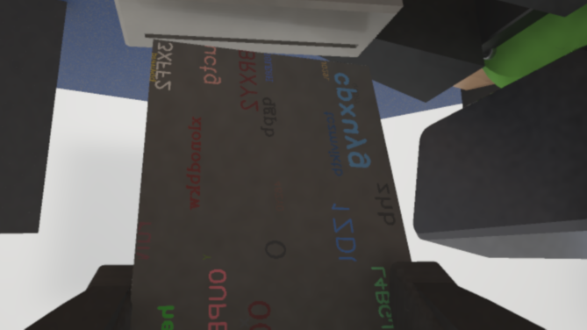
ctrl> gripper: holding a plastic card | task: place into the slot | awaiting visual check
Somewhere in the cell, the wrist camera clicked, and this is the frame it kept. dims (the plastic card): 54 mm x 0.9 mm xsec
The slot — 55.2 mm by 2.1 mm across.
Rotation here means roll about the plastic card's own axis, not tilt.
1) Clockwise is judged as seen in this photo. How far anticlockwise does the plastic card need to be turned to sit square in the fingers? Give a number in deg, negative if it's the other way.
15
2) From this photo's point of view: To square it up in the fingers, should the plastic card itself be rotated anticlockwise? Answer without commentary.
yes
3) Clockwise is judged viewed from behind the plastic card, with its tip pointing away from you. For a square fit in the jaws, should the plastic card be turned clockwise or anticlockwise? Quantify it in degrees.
15° anticlockwise
